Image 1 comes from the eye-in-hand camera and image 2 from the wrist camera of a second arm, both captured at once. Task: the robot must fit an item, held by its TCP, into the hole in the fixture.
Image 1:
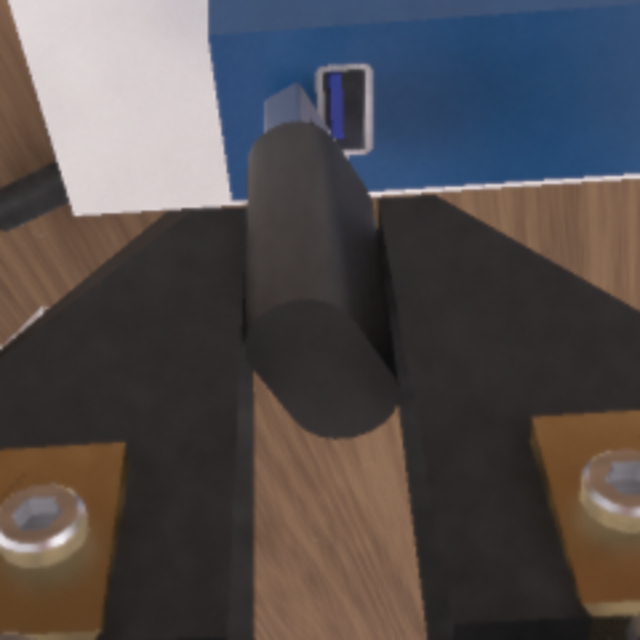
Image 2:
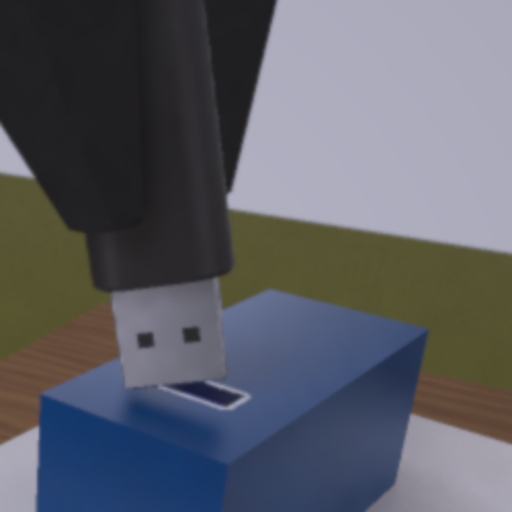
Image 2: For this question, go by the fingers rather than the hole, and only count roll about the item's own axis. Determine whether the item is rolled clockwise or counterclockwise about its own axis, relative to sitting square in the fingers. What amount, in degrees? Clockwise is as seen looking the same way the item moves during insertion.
27 degrees counterclockwise

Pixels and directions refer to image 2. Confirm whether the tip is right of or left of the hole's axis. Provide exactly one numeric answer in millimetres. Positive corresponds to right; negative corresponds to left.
-1.9

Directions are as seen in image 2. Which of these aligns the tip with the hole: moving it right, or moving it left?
right

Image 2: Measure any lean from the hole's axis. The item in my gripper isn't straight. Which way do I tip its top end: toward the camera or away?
Toward the camera.

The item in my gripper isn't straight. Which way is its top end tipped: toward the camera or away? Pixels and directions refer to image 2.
Away from the camera.

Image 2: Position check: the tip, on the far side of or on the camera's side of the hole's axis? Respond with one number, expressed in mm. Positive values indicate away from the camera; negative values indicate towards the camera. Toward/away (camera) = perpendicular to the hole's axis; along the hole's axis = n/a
-4.0

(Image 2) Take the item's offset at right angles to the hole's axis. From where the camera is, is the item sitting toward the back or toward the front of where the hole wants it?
front

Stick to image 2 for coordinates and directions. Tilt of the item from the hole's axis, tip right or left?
right

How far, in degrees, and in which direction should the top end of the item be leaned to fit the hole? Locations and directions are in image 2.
13° to the right

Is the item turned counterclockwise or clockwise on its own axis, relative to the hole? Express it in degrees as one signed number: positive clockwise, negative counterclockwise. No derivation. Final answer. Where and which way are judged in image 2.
-27

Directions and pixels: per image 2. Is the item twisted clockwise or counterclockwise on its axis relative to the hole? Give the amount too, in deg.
27 degrees counterclockwise

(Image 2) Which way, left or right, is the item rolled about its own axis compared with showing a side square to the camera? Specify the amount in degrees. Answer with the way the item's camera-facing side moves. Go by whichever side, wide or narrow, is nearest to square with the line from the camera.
8 degrees left

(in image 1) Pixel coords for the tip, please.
(307, 131)

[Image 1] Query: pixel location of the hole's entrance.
(344, 111)

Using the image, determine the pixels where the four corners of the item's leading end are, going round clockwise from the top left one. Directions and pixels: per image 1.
(263, 100), (297, 80), (350, 162), (317, 179)

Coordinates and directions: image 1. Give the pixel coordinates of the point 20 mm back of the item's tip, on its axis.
(313, 225)

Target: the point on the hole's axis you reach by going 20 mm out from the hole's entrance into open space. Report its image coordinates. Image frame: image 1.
(356, 242)

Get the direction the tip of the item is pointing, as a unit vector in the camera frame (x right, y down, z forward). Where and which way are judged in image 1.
[-0.01, -0.63, 0.78]

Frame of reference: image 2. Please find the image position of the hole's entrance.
(192, 387)

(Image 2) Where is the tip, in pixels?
(176, 380)

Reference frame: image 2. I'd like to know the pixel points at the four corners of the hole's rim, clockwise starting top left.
(139, 379), (161, 368), (245, 396), (225, 408)

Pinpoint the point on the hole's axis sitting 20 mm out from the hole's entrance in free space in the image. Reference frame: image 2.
(209, 226)

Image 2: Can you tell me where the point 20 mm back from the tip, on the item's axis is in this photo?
(153, 210)

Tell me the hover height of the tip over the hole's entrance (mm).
2.4

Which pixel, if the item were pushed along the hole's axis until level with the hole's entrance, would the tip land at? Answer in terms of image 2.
(175, 399)

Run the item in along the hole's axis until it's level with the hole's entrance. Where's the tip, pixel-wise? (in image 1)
(306, 116)
